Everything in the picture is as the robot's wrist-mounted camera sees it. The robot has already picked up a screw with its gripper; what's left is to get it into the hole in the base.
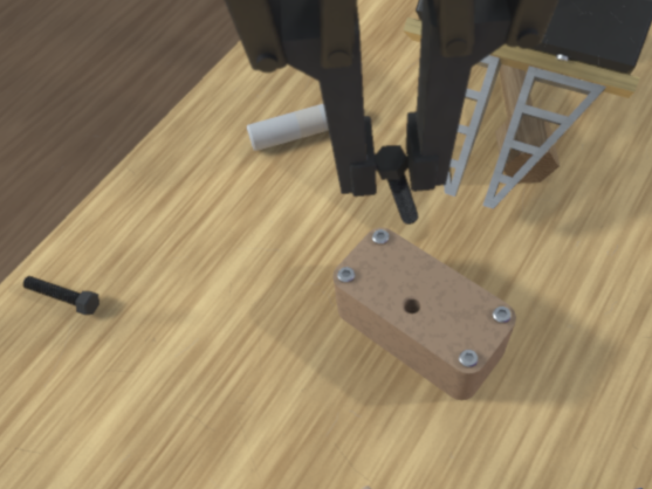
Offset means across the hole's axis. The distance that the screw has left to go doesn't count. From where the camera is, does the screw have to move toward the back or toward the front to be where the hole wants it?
front

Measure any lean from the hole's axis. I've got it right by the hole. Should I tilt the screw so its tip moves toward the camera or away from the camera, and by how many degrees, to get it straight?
Tip toward the camera, 2°

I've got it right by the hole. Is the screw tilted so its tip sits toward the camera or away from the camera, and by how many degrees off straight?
Tip away from the camera, 2°

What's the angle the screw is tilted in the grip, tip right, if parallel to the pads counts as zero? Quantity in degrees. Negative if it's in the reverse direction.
+12

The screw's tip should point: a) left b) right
a
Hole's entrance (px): (412, 305)
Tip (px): (410, 217)
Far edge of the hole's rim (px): (412, 297)
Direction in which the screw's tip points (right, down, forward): [0.26, 0.49, 0.83]
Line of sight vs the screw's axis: 34°
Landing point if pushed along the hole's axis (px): (407, 273)
